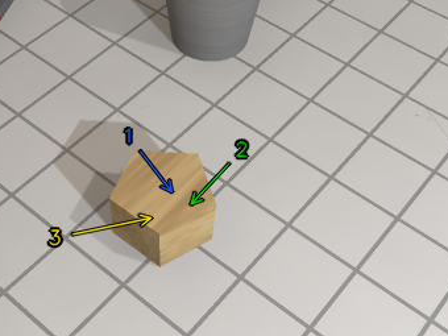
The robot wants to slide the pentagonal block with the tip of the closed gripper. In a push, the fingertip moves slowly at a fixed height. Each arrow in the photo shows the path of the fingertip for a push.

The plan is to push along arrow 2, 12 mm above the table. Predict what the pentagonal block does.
It slides, and turns clockwise by about 20° (seen from above).
